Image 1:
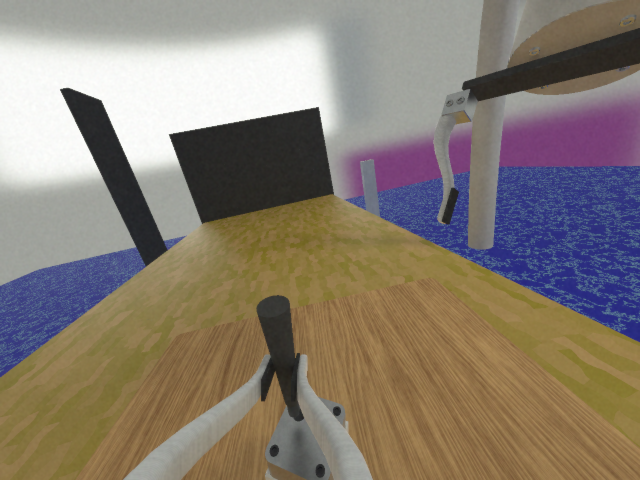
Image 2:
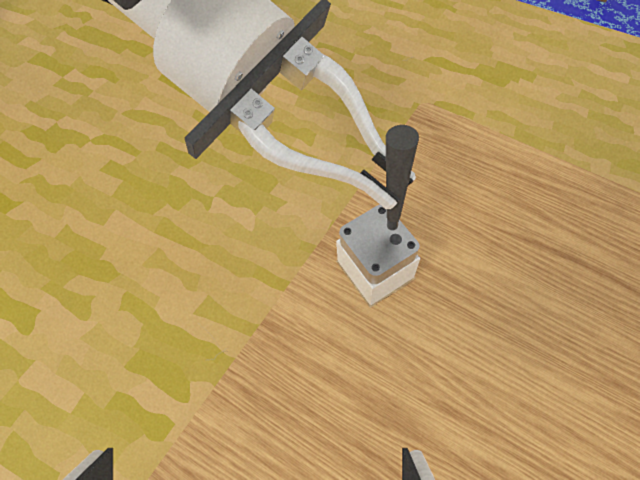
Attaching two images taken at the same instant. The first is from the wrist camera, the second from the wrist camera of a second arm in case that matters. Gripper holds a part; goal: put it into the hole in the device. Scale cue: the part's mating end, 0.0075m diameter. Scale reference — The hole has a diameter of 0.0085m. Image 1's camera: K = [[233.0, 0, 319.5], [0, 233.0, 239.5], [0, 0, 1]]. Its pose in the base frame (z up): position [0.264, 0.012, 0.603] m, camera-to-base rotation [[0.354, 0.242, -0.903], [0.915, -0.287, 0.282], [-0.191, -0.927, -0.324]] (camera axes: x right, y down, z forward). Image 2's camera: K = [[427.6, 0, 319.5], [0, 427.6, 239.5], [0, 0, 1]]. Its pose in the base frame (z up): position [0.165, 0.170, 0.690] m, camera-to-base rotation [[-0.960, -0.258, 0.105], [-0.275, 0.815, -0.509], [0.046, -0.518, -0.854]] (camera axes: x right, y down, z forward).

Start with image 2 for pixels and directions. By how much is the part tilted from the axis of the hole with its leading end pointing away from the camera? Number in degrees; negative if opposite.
-2
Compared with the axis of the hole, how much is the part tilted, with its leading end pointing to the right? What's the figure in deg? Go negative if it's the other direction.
2
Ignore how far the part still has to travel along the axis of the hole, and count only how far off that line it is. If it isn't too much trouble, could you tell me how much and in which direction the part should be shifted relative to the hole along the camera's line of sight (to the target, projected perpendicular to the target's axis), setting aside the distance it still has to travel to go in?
3.4 mm toward the camera
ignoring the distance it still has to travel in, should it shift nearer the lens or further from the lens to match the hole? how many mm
nearer the lens, 3.4 mm
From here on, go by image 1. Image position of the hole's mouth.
(299, 414)
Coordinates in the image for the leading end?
(294, 411)
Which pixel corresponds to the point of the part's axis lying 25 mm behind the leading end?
(289, 385)
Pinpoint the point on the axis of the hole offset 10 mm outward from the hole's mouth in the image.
(297, 404)
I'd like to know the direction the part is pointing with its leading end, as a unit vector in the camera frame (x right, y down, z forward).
[0.08, 0.91, 0.41]
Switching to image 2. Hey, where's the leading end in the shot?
(392, 225)
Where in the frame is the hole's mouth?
(395, 239)
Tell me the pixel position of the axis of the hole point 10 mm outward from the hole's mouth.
(397, 232)
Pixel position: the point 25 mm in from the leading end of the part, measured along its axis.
(394, 204)
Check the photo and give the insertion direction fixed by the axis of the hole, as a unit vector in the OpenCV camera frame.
[0.07, 0.45, 0.89]
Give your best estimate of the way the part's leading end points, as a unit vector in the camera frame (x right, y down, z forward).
[0.09, 0.48, 0.87]
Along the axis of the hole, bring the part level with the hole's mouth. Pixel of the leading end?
(391, 233)
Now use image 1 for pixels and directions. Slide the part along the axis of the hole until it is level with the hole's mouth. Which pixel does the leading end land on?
(296, 422)
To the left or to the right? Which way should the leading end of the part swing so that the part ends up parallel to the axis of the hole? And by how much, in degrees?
1° left
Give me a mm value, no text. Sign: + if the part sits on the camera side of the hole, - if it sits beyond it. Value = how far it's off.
4.3
